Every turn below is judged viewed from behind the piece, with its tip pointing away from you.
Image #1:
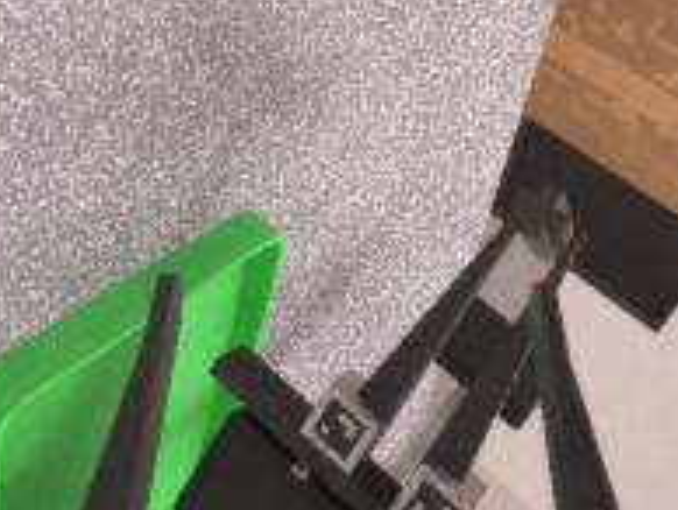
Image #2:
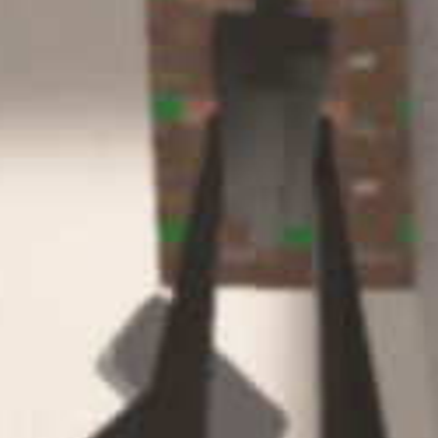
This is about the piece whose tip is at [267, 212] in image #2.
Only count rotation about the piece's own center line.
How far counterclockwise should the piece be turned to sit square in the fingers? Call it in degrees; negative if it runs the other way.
4
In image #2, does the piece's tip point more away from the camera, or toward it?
Away
